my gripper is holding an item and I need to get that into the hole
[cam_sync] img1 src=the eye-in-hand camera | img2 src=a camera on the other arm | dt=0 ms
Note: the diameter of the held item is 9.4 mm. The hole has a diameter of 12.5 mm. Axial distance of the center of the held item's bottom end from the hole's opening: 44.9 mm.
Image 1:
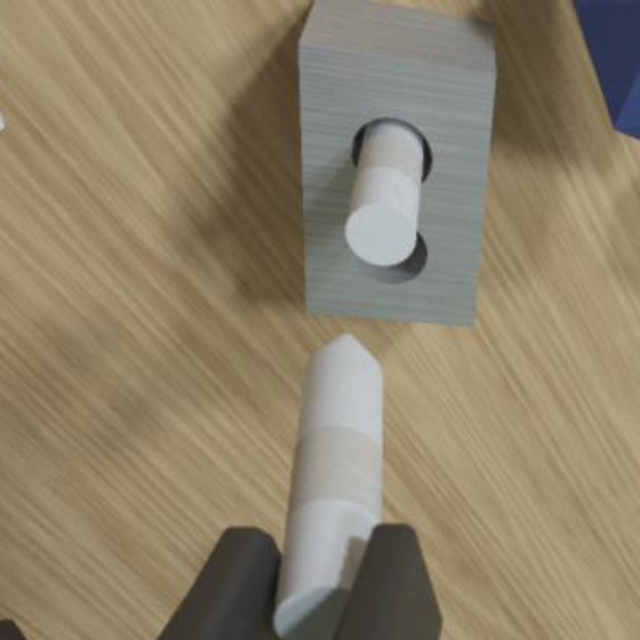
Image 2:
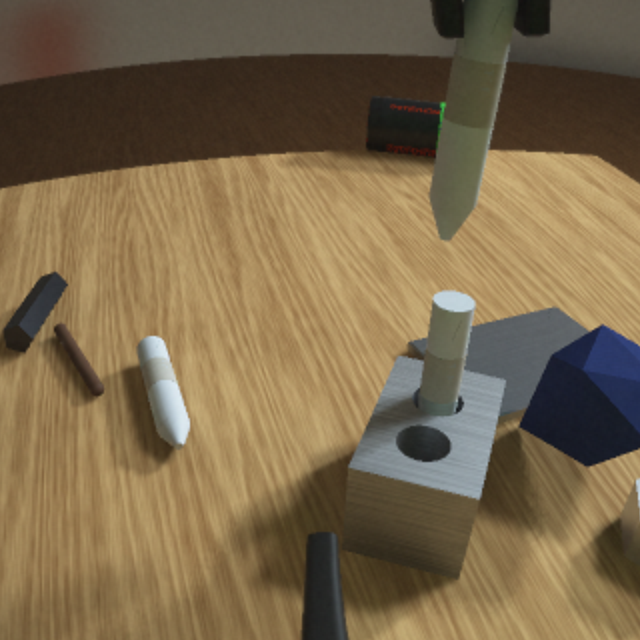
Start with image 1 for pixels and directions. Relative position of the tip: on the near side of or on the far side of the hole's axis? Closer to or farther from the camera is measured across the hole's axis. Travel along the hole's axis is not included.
Near side
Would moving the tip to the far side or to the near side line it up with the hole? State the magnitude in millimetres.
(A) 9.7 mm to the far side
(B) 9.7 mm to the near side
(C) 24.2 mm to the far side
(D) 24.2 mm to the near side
A
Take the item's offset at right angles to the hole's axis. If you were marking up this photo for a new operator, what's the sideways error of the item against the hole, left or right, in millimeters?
Left, 4.2 mm
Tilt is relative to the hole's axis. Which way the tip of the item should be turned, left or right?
It should be turned to the right.
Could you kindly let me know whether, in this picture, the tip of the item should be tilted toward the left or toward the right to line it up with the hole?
The tip should be tilted toward the right.
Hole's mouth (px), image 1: (389, 251)
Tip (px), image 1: (346, 341)
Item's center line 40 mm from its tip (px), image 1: (332, 549)
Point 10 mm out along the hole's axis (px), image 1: (386, 280)
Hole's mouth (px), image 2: (423, 443)
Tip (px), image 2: (445, 238)
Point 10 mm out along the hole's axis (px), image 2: (429, 407)
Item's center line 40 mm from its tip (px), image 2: (482, 44)
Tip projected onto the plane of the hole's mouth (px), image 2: (419, 413)
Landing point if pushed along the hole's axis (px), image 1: (371, 193)
